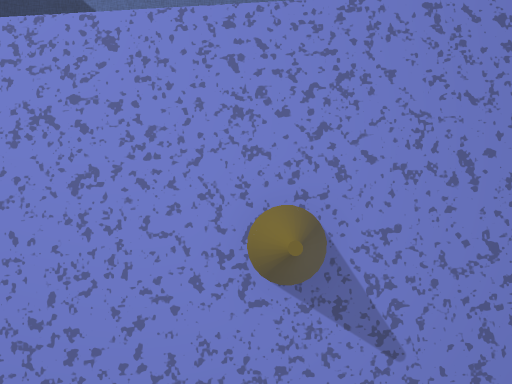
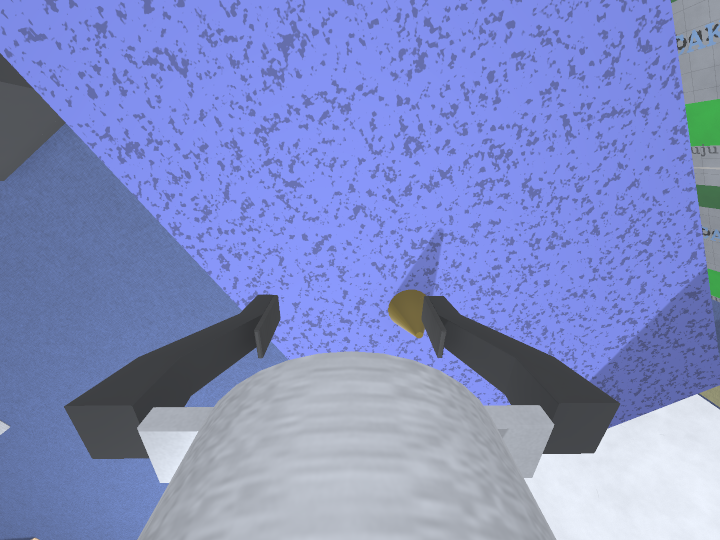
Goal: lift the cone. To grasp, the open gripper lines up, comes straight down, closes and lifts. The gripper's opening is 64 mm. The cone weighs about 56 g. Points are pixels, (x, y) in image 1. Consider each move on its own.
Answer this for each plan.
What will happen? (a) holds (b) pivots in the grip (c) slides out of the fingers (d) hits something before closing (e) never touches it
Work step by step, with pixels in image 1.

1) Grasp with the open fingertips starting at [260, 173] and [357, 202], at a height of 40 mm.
Way in: clear.
Between the pads: nothing. They close 20 mm to the side of it.
Answer: e

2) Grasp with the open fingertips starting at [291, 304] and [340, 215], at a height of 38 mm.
Way in: clear.
The fingers overlap it by 6 mm from their tips.
They meet a corner or a slope.
That's too steep for friction to hold.
Answer: c

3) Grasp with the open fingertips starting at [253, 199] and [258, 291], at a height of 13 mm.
Way in: clear.
The fingers overlap it by 17 mm from their tips.
They meet a corner or a slope.
That's too steep for friction to hold.
Answer: c

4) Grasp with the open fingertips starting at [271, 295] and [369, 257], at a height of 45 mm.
Way in: clear.
Between the pads: nothing. They close 5 mm to the side of it.
Answer: e
